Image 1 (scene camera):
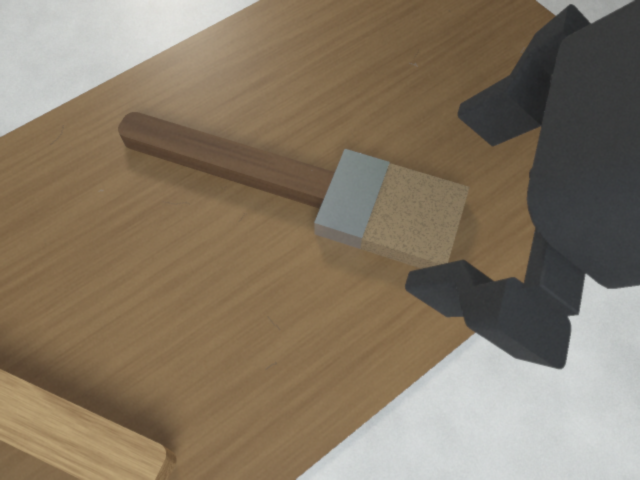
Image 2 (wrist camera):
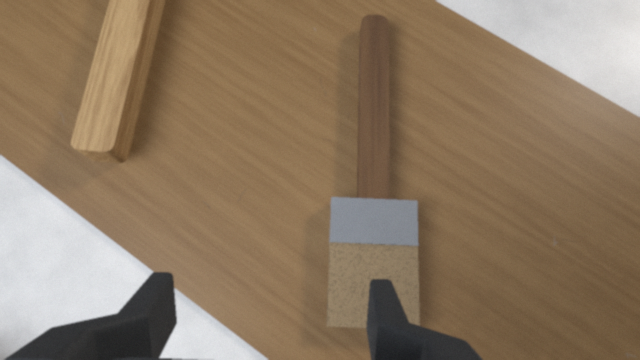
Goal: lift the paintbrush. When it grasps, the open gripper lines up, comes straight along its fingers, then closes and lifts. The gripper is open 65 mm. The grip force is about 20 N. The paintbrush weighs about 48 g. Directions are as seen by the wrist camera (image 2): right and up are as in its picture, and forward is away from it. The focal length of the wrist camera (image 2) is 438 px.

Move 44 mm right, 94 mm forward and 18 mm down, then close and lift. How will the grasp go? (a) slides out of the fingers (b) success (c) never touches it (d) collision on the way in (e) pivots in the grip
b

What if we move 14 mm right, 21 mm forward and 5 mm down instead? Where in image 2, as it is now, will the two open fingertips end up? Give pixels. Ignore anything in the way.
(228, 298) and (397, 303)

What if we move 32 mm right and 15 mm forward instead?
(275, 288) and (449, 293)

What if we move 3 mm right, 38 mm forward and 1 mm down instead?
(212, 278) and (366, 283)

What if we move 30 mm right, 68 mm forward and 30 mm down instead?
(282, 322) and (414, 326)
